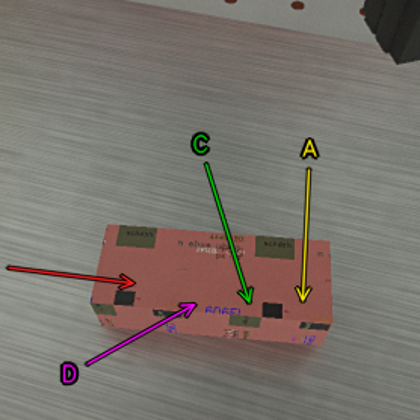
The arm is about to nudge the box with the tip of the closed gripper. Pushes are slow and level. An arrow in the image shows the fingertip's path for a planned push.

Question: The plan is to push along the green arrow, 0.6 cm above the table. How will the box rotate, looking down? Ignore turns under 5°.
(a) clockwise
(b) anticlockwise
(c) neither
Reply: a
